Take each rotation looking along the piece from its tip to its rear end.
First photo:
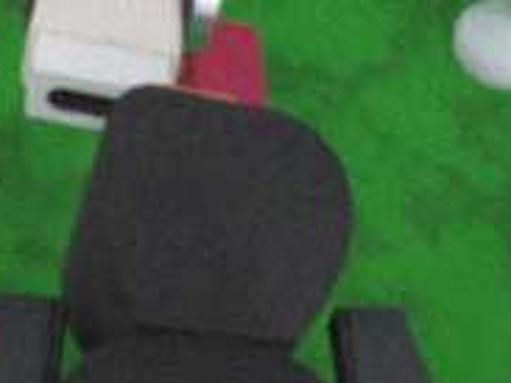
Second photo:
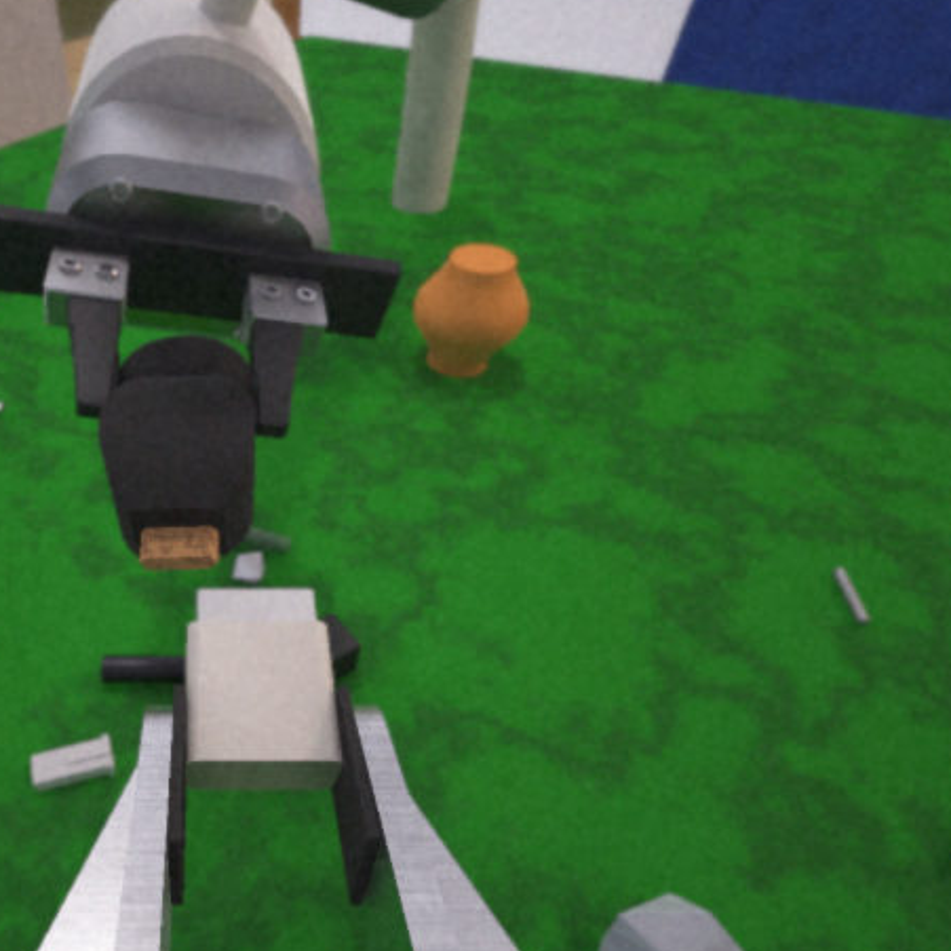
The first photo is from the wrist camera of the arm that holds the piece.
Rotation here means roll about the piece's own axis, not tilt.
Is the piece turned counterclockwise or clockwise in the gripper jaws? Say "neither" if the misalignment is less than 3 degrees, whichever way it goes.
counterclockwise
